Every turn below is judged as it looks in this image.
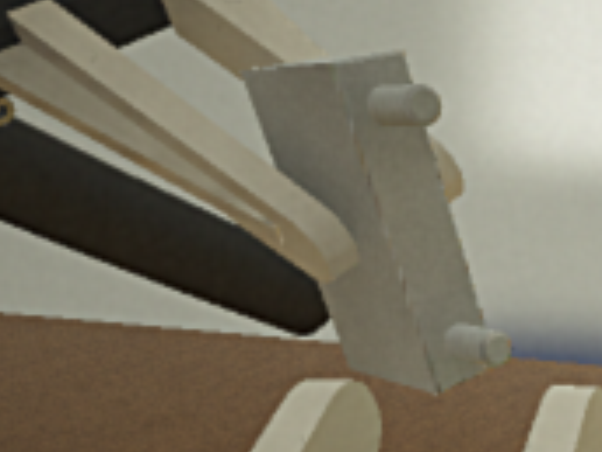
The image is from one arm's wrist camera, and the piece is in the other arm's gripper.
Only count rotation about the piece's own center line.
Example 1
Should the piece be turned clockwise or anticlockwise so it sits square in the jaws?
Anticlockwise
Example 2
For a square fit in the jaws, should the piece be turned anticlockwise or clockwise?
Anticlockwise
